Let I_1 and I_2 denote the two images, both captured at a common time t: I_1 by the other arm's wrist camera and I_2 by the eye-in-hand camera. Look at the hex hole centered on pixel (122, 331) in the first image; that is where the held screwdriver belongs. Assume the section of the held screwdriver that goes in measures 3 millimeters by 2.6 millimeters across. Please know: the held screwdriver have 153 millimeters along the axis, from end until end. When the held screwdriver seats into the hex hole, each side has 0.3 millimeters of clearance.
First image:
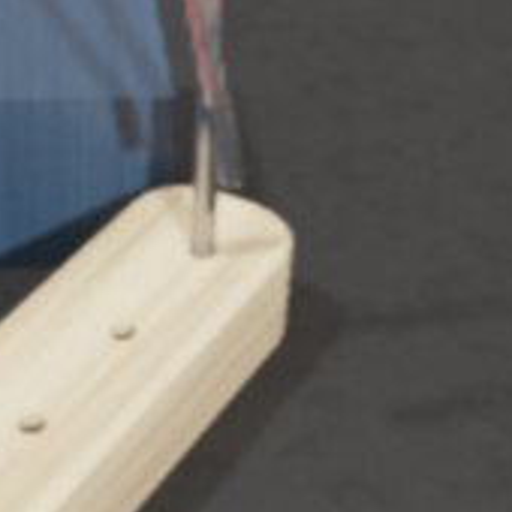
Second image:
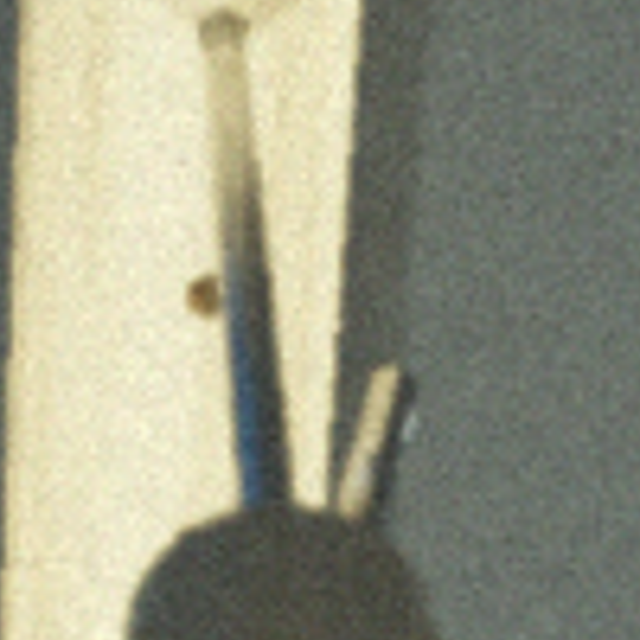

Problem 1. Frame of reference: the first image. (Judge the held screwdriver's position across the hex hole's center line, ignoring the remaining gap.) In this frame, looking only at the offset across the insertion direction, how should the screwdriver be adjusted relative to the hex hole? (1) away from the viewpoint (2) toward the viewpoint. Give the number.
1

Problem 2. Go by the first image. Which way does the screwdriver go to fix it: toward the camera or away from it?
Away from the camera, 1.3 mm.

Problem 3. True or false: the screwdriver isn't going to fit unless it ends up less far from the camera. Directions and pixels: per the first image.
False

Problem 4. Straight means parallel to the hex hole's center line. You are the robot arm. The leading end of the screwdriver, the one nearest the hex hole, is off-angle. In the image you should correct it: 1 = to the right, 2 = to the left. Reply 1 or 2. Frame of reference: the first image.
2

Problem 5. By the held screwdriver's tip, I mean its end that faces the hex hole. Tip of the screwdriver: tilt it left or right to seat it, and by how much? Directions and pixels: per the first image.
Left by 13°

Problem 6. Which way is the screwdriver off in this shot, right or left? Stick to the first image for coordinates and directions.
It's off to the right.

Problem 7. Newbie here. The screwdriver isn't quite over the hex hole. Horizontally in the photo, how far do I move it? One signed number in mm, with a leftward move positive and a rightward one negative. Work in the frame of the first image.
+11.2 mm

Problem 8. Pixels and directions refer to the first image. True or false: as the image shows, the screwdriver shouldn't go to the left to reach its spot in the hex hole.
False
